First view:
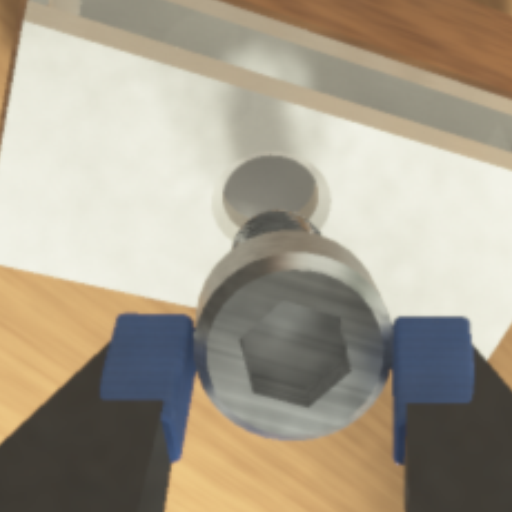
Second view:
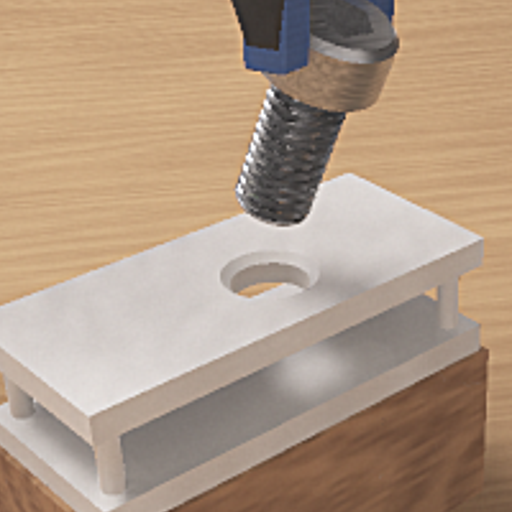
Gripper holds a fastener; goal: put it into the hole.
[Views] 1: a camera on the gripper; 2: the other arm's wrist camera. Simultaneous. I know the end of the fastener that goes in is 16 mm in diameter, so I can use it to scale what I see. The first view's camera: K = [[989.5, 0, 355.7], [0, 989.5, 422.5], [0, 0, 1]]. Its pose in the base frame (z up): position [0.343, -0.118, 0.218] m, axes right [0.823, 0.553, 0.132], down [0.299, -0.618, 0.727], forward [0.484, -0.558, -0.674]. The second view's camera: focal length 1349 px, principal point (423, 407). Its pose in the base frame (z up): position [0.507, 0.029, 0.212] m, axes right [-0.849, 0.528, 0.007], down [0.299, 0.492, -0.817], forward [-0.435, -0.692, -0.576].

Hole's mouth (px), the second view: (269, 274)
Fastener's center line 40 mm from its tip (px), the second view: (330, 35)
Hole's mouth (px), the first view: (271, 204)
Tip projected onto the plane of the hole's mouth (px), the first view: (270, 196)
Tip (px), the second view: (271, 203)
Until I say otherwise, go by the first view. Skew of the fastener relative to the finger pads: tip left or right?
Left
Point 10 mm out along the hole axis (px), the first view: (276, 238)
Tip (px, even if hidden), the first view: (278, 256)
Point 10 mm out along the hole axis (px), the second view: (266, 231)
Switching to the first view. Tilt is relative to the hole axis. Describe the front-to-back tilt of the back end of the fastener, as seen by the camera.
Leaning toward the camera
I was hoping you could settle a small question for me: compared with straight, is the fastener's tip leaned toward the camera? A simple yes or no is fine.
No
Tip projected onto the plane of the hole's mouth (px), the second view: (276, 275)
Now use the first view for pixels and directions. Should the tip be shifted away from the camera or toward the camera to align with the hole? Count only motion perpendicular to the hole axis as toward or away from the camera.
Away
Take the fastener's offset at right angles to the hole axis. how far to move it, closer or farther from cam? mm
farther, 1.5 mm
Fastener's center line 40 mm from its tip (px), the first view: (293, 343)
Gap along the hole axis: 16.9 mm
